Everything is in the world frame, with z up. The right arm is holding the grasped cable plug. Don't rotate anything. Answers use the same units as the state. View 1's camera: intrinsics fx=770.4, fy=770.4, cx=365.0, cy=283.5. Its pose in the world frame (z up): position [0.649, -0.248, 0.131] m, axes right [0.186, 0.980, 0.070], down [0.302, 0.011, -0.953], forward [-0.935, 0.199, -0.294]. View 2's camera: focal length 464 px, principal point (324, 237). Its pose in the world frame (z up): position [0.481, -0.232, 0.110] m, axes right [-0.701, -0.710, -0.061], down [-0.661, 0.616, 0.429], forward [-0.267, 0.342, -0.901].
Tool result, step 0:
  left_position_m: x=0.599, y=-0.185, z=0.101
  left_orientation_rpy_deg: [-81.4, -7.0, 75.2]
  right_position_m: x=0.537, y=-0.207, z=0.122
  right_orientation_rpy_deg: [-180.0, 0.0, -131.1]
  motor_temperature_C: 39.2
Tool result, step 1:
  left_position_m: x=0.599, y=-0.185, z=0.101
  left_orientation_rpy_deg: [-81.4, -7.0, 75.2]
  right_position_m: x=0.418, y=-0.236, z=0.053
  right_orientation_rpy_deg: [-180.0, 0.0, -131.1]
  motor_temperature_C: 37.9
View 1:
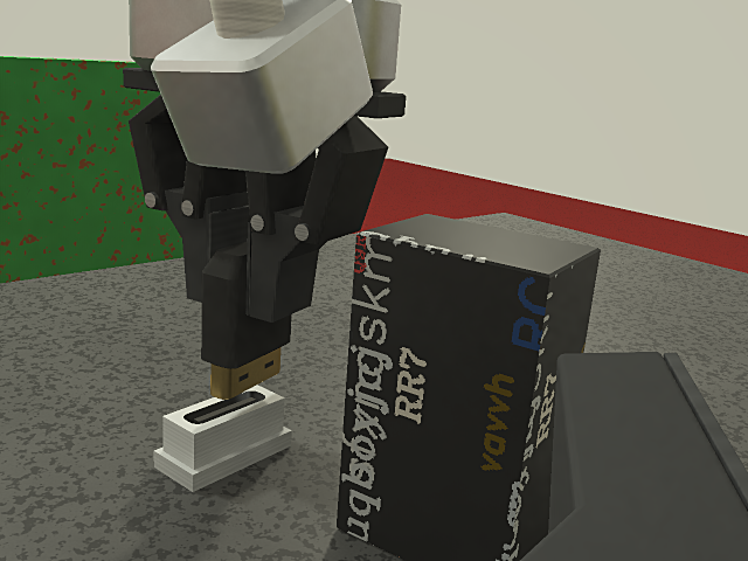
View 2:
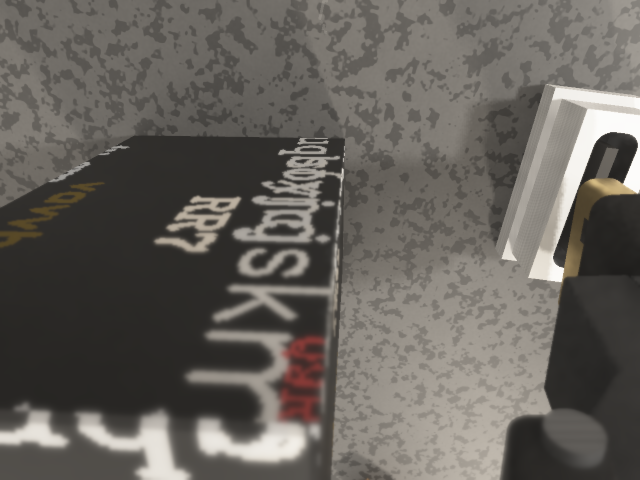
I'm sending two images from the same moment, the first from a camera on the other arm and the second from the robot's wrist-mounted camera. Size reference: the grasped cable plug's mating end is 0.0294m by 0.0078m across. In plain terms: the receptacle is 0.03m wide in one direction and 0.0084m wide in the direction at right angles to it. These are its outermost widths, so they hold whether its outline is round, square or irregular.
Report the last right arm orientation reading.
[-180.0, 0.0, -131.1]
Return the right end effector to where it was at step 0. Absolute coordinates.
x=0.537, y=-0.207, z=0.122
